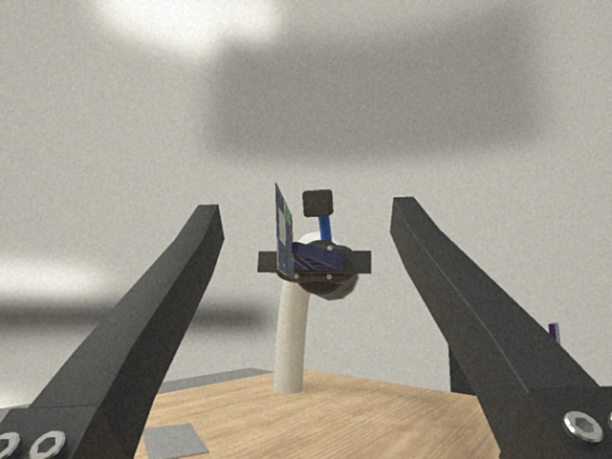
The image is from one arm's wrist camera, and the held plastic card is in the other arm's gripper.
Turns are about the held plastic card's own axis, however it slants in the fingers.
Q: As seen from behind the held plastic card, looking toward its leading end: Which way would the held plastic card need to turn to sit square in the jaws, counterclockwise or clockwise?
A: Counterclockwise

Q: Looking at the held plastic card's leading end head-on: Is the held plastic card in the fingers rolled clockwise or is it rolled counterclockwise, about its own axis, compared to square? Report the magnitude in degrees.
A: Counterclockwise, 4°

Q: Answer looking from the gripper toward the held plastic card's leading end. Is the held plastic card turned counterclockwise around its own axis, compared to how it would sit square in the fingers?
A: No

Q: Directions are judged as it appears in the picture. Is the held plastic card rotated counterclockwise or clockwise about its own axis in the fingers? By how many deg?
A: Counterclockwise, 4°
